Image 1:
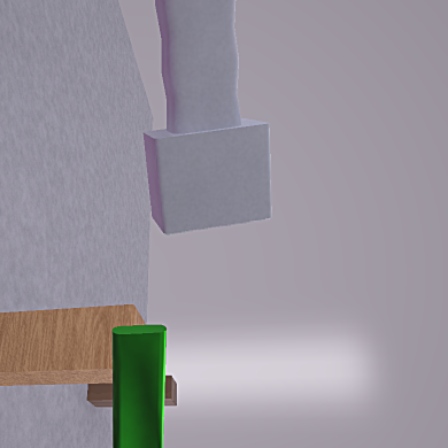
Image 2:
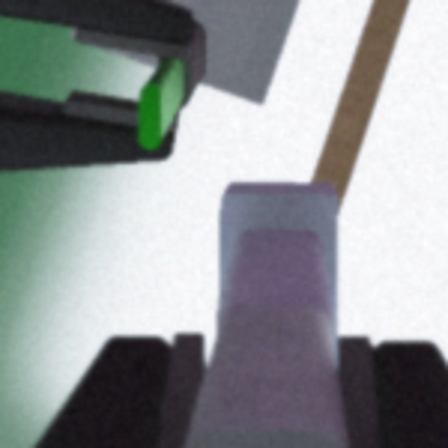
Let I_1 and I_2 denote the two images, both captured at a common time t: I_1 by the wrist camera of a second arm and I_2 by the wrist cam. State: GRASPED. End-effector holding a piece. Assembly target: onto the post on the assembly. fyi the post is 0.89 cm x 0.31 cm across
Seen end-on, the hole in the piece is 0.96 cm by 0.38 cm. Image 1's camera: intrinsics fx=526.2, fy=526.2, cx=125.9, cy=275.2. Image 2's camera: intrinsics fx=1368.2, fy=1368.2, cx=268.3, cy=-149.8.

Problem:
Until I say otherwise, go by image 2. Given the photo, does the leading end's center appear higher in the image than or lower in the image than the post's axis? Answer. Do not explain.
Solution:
Lower
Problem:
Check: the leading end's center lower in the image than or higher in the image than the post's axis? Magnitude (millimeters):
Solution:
Lower, 16 mm
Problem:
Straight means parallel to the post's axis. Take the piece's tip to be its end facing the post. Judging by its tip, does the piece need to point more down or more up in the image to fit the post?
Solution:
up
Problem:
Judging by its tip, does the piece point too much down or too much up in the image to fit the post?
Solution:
down
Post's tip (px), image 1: [139, 329]
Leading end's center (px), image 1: [208, 218]
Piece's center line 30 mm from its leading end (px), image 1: [197, 45]
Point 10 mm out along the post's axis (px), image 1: [140, 270]
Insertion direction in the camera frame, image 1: [0.00, 0.94, 0.34]
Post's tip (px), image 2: [150, 116]
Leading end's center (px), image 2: [279, 260]
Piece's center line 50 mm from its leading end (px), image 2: [275, 344]
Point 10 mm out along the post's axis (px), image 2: [142, 129]
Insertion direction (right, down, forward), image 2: [0.02, 0.02, 1.00]
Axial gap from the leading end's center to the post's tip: 14 mm
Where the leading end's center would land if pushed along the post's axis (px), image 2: [280, 233]
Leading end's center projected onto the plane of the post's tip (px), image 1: [204, 285]
